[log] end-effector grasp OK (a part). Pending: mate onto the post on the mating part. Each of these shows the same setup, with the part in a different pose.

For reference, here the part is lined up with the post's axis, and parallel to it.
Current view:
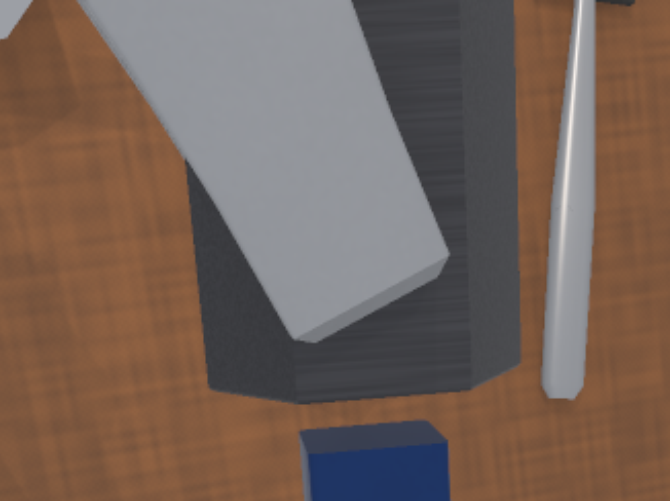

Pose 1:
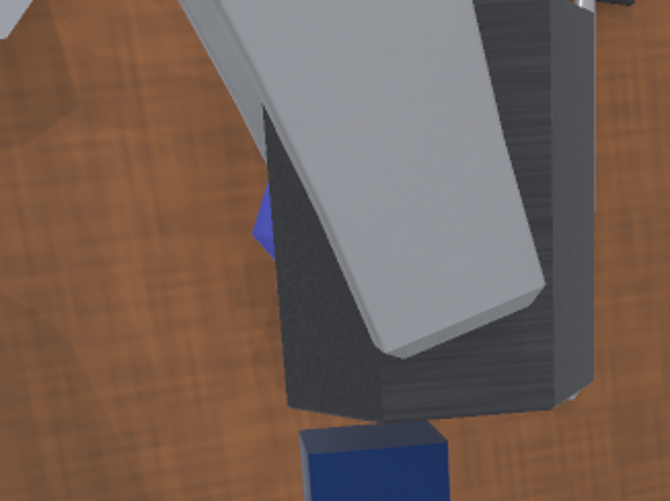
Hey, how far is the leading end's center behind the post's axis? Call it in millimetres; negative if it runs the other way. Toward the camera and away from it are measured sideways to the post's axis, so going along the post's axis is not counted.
1
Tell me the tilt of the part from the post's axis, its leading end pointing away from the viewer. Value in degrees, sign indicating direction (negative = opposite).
0
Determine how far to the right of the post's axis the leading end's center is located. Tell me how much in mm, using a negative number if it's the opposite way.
7

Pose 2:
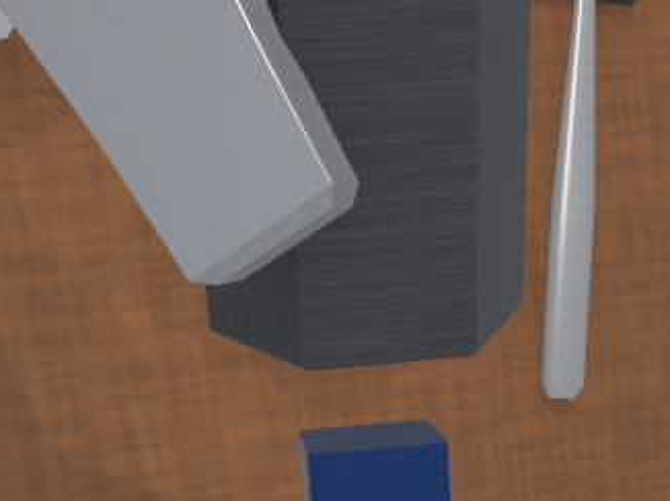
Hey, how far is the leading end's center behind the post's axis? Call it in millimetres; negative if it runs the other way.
2
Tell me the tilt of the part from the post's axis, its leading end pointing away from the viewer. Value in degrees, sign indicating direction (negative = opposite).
12
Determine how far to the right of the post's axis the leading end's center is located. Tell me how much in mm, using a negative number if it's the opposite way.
0

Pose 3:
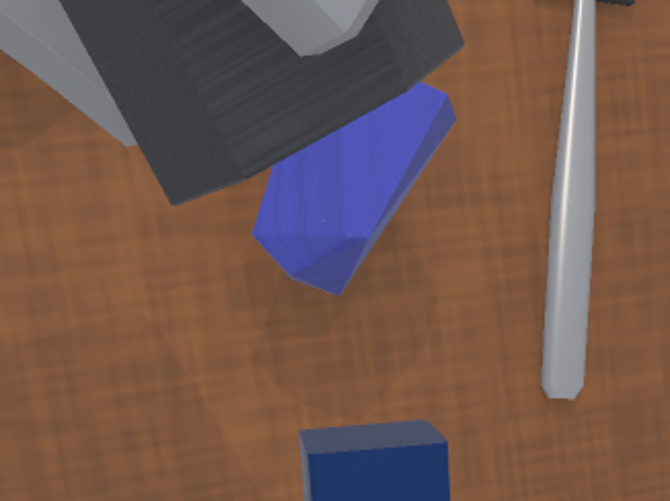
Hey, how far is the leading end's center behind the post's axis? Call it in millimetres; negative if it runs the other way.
2
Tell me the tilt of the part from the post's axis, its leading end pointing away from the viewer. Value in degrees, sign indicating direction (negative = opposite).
8
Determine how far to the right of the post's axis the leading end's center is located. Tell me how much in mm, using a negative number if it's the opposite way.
-3

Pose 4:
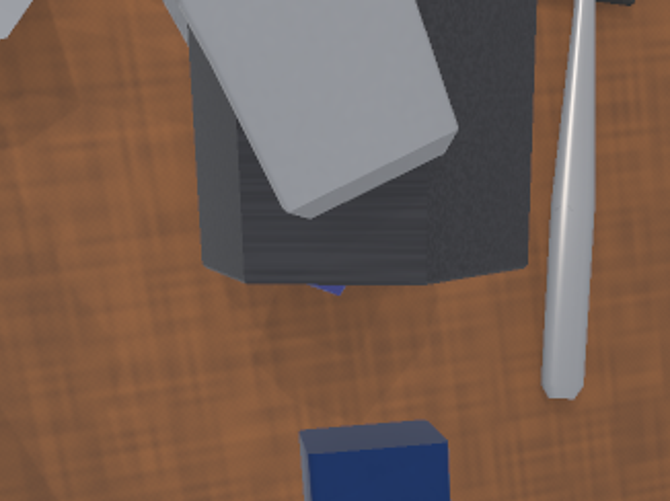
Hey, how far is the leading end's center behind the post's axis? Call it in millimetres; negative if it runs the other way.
-2
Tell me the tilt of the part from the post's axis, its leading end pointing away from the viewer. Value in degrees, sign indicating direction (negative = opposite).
3
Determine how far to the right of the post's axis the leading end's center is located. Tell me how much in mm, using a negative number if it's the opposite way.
0

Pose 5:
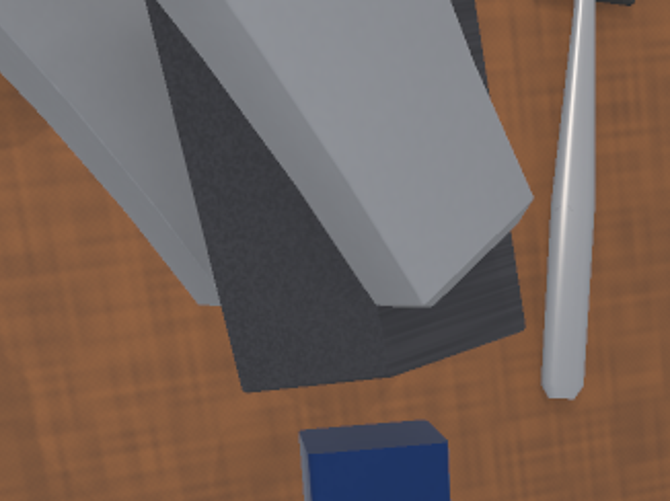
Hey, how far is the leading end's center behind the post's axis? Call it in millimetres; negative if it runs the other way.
1
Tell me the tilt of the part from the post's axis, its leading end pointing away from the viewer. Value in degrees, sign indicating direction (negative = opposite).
3
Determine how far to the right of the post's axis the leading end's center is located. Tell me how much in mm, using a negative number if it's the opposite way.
1

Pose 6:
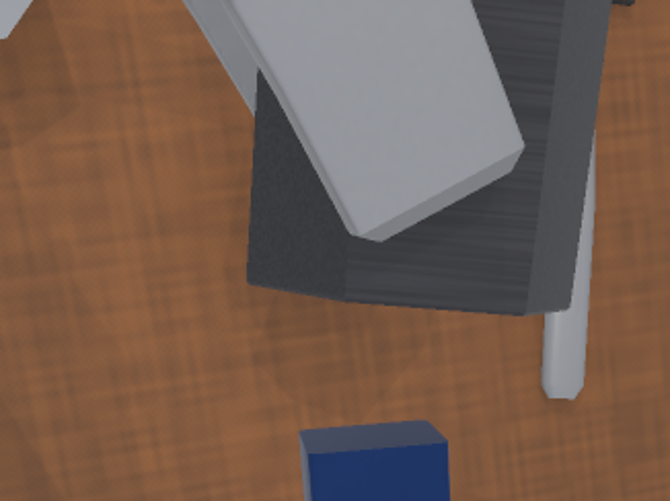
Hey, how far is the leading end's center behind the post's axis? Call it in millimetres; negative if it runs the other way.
-2
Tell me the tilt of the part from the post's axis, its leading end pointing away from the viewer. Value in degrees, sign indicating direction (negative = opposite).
-1
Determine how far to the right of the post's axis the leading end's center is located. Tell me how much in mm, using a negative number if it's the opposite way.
4

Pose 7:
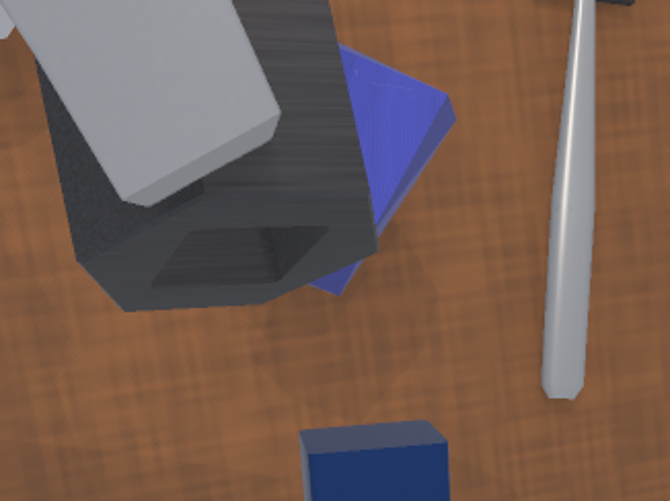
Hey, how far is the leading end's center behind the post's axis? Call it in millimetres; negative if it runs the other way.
0
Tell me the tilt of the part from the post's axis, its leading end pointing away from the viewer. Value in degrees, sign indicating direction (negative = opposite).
-22
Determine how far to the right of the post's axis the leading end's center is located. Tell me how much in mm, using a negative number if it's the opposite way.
-11
